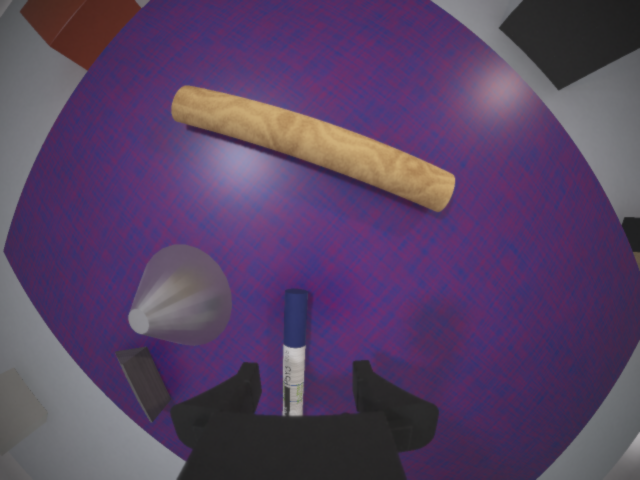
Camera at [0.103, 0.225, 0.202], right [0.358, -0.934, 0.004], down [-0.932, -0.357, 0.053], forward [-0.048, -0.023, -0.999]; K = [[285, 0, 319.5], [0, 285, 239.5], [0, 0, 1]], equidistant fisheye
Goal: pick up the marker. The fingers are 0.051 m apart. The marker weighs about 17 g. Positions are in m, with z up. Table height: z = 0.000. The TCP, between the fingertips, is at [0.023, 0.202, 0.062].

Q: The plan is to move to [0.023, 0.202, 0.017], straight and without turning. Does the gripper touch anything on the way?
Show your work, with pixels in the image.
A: Path of the gripper's tip: [306, 378] to [308, 345]
Height above the table: 0.062 m to 0.017 m
Nothing is in the way.
Answer: No.
